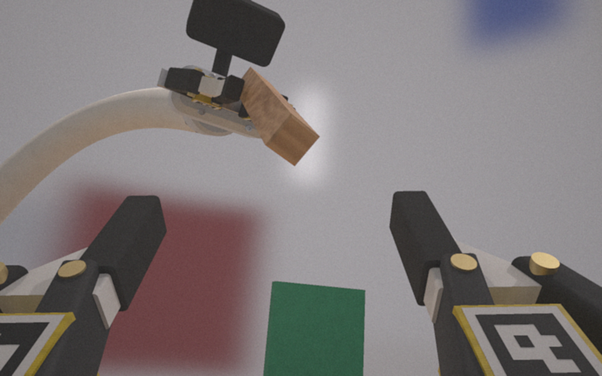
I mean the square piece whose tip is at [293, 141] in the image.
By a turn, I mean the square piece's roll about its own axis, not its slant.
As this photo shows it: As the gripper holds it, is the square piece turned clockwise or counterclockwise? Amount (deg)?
clockwise, 17°
